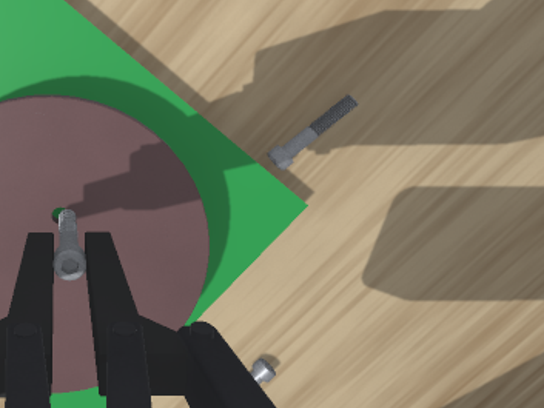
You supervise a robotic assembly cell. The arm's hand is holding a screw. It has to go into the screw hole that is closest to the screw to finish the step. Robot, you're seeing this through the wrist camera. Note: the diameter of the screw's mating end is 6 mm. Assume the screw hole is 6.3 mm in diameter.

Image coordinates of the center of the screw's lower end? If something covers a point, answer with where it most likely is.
(67, 216)

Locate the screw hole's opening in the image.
(60, 215)

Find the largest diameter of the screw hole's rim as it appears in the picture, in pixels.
18

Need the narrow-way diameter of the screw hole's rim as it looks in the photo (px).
17

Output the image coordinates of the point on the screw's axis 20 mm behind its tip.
(68, 240)

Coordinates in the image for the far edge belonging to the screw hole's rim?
(60, 224)

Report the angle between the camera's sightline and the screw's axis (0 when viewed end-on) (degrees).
21

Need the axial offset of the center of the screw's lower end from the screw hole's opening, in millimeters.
3

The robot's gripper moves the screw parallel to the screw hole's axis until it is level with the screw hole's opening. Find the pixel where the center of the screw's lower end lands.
(67, 213)

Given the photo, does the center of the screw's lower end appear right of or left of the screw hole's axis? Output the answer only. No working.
right

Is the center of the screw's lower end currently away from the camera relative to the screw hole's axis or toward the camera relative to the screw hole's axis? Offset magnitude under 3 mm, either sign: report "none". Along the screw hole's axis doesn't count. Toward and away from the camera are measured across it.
none

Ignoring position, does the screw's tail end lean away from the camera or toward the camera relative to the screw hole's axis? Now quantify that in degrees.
0°
